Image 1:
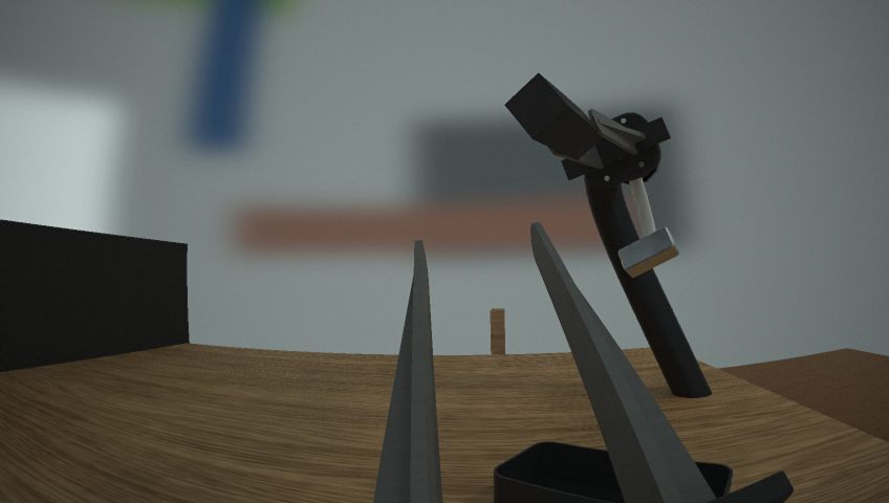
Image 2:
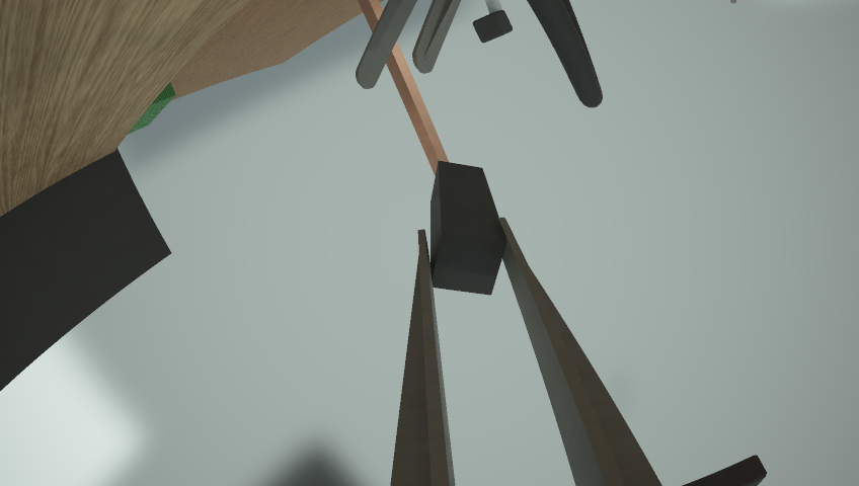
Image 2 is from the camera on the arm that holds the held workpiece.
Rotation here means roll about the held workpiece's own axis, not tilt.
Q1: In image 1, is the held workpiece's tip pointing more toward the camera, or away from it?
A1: Toward
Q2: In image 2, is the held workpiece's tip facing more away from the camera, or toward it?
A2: Away
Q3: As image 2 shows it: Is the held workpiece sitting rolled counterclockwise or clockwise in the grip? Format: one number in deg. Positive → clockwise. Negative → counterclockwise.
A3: 18
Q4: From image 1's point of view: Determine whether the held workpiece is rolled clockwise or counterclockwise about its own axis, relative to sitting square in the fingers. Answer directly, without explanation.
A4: Counterclockwise
